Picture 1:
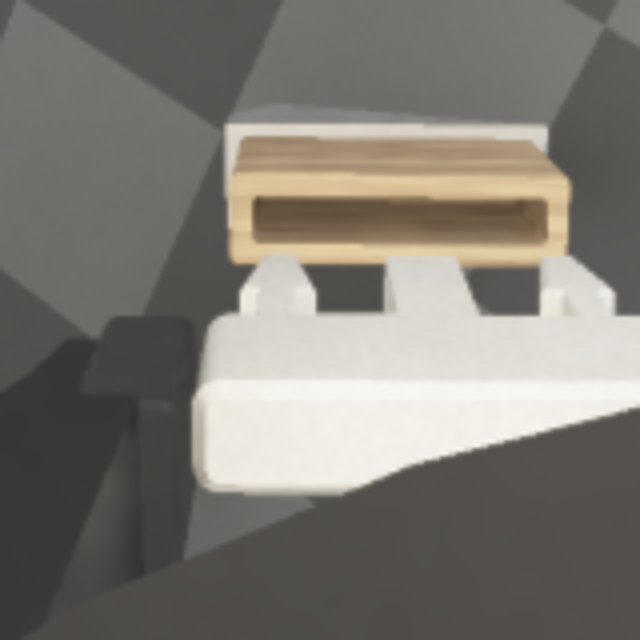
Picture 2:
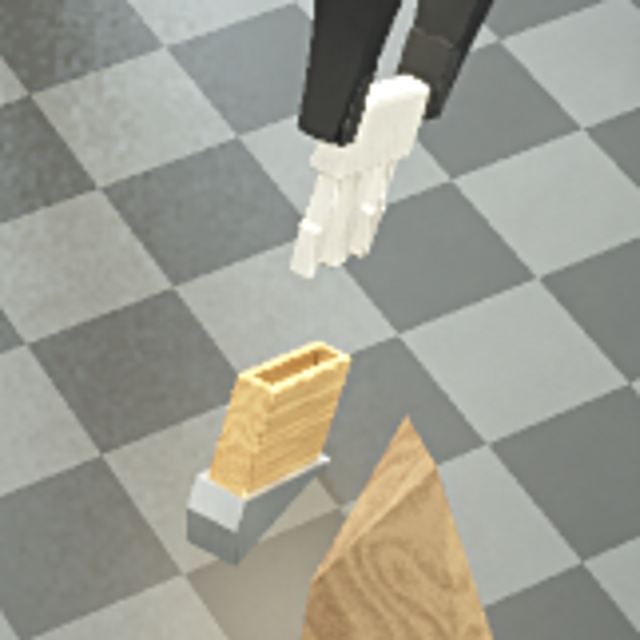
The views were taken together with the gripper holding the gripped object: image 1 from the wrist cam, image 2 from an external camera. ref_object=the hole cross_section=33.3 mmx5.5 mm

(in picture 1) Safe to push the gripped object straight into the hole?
Yes. It's lined up and straight, so slide it straight in.
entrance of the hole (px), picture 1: x=400, y=221
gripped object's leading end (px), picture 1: x=419, y=281
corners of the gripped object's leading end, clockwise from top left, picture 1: x=262, y=253, x=575, y=256, x=572, y=308, x=262, y=306
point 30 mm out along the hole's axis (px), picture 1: x=422, y=290
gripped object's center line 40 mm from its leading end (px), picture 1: x=462, y=428
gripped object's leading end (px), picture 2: x=329, y=261
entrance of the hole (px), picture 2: x=296, y=365
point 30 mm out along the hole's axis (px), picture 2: x=333, y=249
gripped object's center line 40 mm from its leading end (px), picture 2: x=379, y=102
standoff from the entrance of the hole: 26.9 mm
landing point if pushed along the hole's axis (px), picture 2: x=296, y=365
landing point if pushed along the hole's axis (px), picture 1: x=400, y=220
